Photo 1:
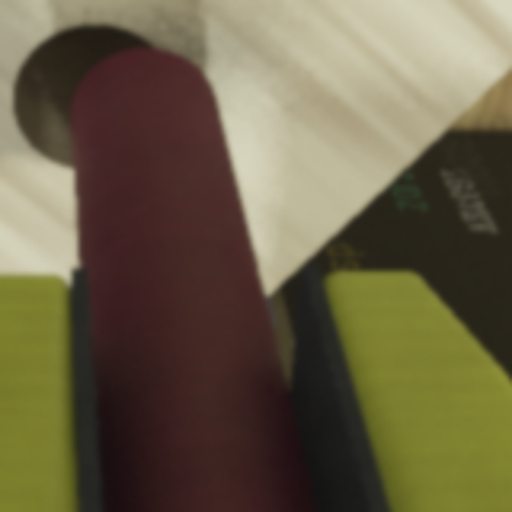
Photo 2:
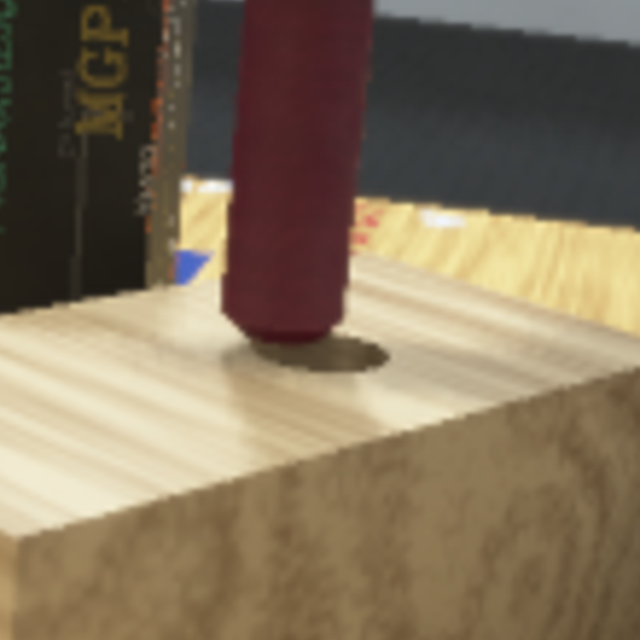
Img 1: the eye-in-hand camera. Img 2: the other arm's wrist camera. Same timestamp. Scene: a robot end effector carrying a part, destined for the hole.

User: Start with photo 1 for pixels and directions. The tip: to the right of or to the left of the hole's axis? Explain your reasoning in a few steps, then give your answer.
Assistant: Tip at (143, 106), hole at (94, 99)
Gap along the axis ≈ 1.5 mm
Pushed straight in, it lands at (142, 98)
Its miss has a component of 47.8 px to the right
Scale that way ≈ 11.78 px/mm
Offset = 47.8 / 11.78 = 4.1 mm
So: Right
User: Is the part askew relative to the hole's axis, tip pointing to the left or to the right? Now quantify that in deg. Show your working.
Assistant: Tip at (143, 106)
50 mm back along its center line: (197, 483)
If it were straight, that would be at (200, 484)
The difference has a component of 2.1 px to the left
At about 17.69 px/mm, that's 2.1 / 17.69 = 0.1 mm
Its tail end leans asin(0.1 / 50) = 0° that way
So: 0 degrees
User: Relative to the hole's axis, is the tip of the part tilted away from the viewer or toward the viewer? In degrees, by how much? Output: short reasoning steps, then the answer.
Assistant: If it were straight, the part would be seen about 25° from end-on
It's seen about 25° from end-on
Its tail end leans 25 - 25 = 0°
So: 0 degrees
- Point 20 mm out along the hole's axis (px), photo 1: (104, 214)
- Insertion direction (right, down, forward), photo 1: [0.00, -0.47, 0.88]
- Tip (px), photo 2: (280, 332)
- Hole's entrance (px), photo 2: (319, 351)
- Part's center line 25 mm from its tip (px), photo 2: (302, 83)
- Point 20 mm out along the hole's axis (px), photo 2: (338, 153)
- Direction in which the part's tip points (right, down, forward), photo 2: [-0.09, 0.96, 0.26]
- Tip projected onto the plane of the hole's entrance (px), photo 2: (279, 347)
